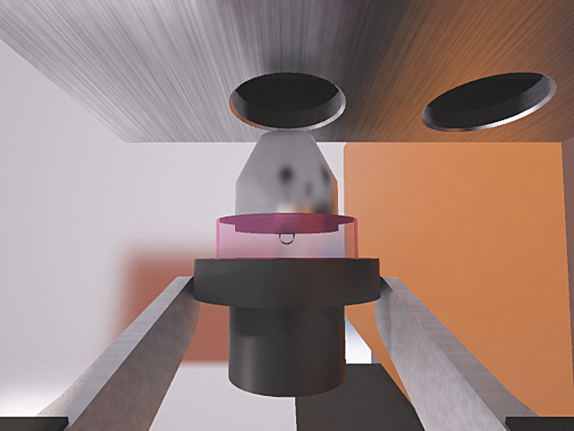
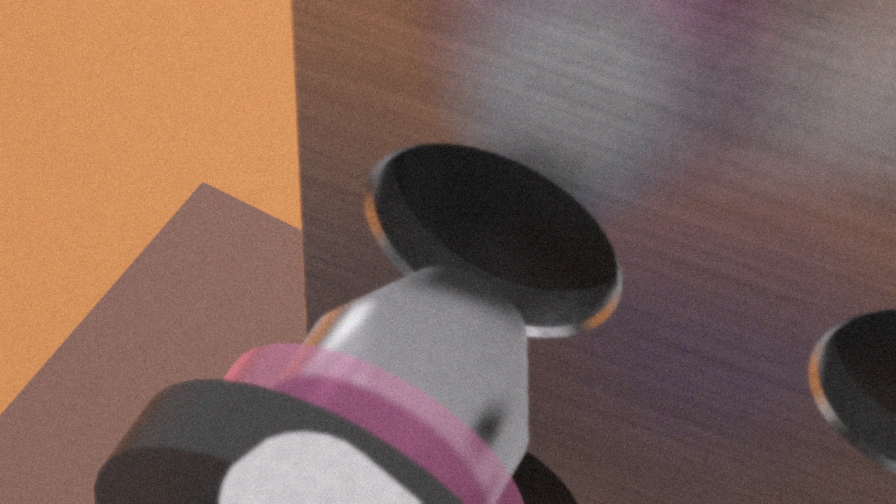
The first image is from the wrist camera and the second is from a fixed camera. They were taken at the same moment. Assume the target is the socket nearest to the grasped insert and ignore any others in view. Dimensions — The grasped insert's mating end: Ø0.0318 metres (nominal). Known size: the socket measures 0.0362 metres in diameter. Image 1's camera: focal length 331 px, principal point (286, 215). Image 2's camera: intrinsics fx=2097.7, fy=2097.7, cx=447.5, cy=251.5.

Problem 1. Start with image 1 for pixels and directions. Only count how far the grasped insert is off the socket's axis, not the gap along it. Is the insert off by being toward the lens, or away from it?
Toward the lens, 1.8 mm.

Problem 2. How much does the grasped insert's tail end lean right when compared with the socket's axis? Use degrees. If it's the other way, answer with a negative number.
0

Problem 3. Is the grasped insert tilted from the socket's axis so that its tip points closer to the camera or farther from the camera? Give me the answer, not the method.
closer

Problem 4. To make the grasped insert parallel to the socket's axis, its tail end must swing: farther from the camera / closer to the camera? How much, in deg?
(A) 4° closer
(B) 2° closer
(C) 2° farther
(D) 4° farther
A
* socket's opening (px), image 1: (287, 107)
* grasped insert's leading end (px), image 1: (286, 139)
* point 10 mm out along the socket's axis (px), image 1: (287, 135)
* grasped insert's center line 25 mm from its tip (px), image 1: (286, 217)
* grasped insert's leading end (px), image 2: (468, 312)
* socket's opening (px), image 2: (490, 244)
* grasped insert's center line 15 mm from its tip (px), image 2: (415, 395)
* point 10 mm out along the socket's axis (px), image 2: (462, 297)
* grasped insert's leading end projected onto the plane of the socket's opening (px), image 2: (502, 246)
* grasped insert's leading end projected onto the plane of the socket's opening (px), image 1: (286, 104)

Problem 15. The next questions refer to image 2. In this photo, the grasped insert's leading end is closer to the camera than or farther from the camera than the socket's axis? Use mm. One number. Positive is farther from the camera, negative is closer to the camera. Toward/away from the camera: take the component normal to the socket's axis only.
-0.7

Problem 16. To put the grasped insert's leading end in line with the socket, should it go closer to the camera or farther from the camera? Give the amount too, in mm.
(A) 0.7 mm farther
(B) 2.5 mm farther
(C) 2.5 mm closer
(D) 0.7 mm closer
A

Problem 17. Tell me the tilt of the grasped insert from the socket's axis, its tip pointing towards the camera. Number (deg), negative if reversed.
1
